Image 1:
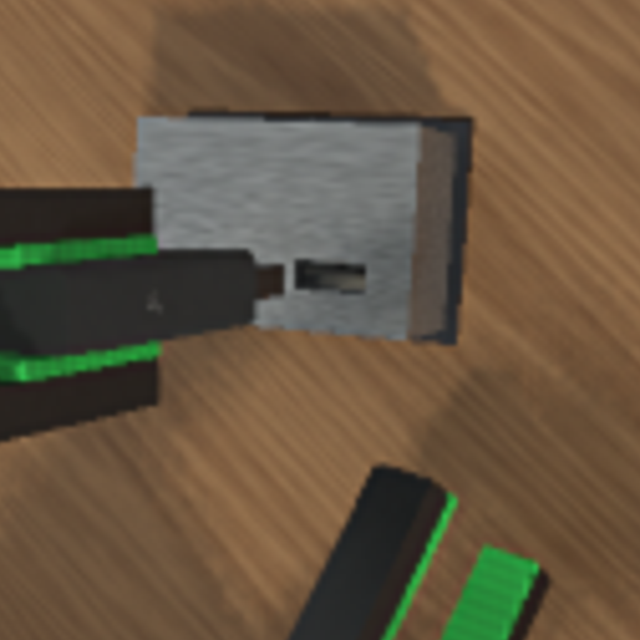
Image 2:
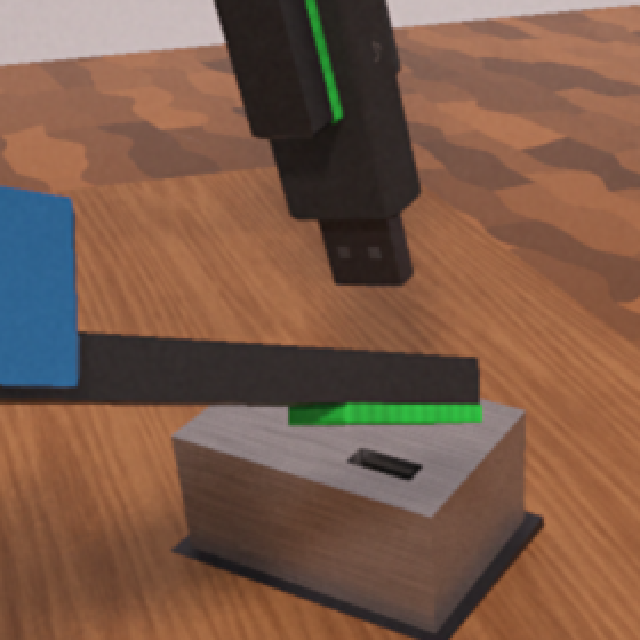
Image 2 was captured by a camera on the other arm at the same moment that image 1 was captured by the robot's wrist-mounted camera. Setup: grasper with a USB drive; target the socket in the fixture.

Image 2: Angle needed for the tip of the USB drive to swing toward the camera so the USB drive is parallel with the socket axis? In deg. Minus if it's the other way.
-3
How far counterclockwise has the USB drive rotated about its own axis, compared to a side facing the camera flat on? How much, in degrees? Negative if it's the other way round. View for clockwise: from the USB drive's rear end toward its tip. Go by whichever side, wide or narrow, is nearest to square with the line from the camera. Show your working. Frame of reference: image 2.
Across its tip, its midline runs from [341, 279] to [409, 280]
Square to the camera, that would run from [336, 289] to [412, 271]
So it's rolled about 33° clockwise
Answer: -33
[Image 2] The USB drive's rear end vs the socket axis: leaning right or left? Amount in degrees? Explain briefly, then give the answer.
Tip at [374, 280]
20 mm back along its center line: [343, 155]
If it were straight, that would be at [366, 154]
The difference has a component of 23.2 px left
At about 6.97 px/mm, that's 23.2 / 6.97 = 3.3 mm
Its rear end leans asin(3.3 / 20) = 9° that way, so its tip points right
Answer: Left, 9°
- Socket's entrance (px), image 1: [329, 276]
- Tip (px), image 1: [248, 279]
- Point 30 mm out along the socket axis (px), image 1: [260, 283]
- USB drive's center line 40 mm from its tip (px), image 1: [60, 303]
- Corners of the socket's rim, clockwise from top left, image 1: [295, 258], [366, 264], [364, 295], [293, 289]
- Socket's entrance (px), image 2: [384, 464]
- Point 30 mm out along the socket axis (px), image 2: [374, 304]
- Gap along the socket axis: 33.8 mm
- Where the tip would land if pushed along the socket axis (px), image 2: [385, 461]
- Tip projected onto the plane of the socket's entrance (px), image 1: [328, 272]
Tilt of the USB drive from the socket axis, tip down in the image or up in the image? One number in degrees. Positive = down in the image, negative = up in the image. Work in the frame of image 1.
-1
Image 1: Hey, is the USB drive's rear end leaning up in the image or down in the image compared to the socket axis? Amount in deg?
Down, 1°
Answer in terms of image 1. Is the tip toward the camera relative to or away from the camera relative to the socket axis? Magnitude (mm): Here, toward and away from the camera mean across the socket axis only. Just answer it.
Away, 0.1 mm
